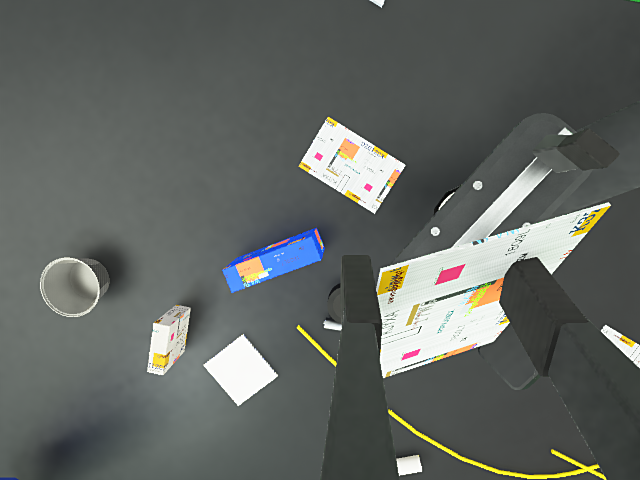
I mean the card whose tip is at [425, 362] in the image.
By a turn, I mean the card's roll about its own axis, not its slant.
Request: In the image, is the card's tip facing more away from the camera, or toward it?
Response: Away

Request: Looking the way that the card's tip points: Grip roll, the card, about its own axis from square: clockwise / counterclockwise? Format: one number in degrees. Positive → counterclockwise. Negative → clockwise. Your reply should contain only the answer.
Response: +18
